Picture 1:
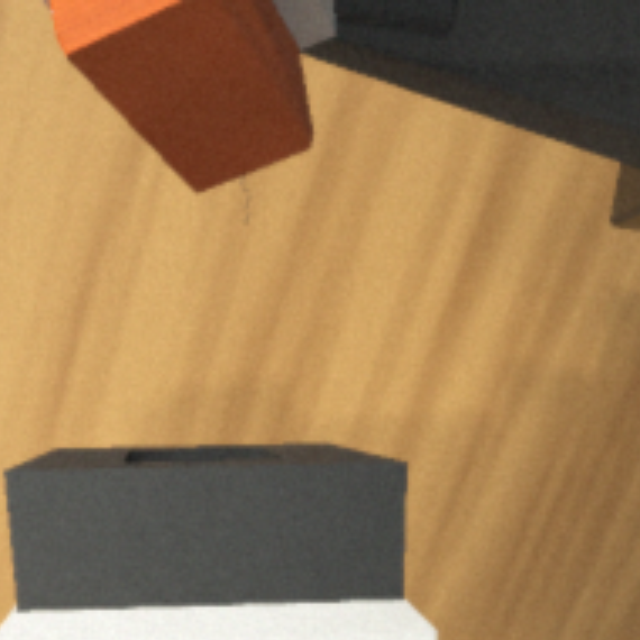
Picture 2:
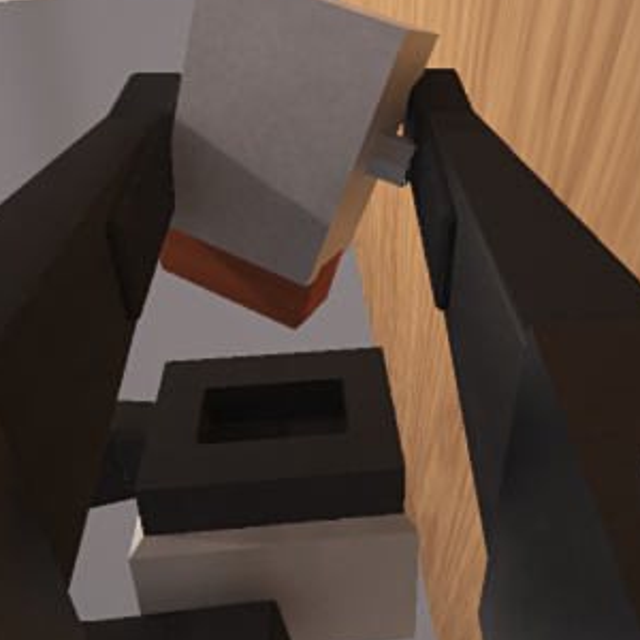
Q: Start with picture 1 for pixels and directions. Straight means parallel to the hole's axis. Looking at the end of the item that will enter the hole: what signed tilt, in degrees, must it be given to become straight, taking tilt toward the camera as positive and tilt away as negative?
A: -19°

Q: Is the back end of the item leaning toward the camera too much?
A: No

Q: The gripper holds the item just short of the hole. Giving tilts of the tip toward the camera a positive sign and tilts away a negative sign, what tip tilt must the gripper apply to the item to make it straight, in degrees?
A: -19°

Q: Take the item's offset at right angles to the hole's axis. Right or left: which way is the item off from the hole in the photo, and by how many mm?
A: Right, 0.8 mm

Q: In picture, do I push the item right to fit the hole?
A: No

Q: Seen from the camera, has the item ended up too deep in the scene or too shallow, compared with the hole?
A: Too shallow

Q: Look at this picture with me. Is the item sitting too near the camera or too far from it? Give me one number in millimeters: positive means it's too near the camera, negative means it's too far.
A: +2.2 mm

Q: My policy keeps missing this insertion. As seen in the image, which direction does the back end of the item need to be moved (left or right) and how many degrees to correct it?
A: Right, 8 degrees

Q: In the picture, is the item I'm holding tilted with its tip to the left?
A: No

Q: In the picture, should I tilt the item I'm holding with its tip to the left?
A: Yes
